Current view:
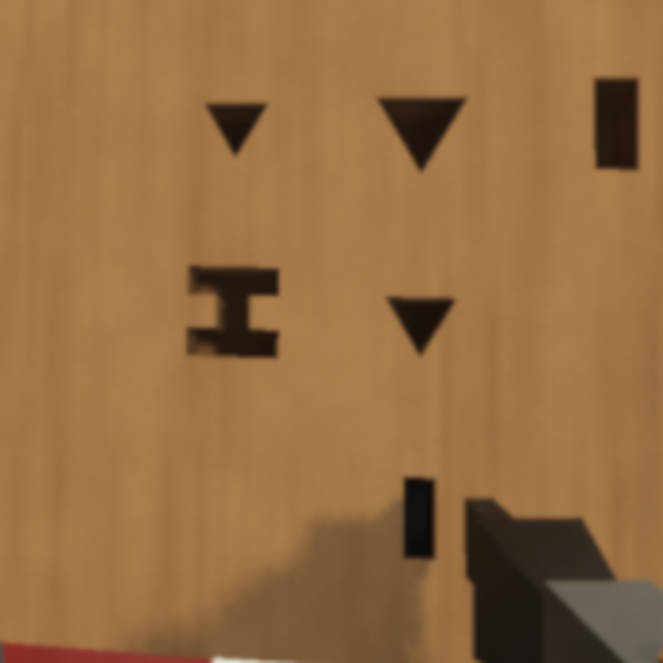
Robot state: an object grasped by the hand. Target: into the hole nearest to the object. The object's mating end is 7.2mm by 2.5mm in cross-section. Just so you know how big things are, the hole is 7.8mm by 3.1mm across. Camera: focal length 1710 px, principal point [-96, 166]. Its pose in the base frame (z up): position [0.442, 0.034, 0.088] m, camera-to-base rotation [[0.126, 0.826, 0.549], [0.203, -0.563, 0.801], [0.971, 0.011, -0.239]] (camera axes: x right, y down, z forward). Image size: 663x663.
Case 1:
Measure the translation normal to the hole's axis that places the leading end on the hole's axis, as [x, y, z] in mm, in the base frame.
[-0.4, 0.3, -4.4]
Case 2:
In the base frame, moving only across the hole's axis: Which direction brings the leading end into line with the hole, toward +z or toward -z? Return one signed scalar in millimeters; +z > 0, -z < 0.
-4.4
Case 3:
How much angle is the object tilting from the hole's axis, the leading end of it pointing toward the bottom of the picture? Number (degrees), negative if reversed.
-11
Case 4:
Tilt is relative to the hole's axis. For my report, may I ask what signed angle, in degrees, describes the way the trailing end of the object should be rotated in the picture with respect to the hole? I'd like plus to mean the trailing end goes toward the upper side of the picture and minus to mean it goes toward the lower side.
+11°
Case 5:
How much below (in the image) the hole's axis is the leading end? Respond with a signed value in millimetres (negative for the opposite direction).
0.7
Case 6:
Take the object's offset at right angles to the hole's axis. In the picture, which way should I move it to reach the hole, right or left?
left
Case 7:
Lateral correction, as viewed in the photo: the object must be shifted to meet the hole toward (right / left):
Left
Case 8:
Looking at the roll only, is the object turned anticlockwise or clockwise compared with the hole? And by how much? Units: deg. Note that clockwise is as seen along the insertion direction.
Anticlockwise, 2°
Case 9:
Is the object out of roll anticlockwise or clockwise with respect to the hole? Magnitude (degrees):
Anticlockwise, 2°
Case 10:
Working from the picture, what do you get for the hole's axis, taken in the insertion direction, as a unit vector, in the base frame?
[0.66, 0.75, 0.00]
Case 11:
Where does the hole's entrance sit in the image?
[419, 518]
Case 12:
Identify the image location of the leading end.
[477, 536]
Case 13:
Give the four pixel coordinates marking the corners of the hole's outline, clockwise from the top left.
[403, 476], [436, 478], [436, 560], [403, 558]
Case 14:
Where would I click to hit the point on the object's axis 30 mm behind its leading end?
[585, 650]
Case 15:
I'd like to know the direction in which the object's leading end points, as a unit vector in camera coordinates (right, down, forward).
[0.07, -0.06, 1.00]
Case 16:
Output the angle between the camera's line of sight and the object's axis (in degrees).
21°
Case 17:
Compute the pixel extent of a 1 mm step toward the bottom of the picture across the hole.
10.5
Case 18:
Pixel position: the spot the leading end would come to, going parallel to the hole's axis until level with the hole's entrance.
[467, 526]
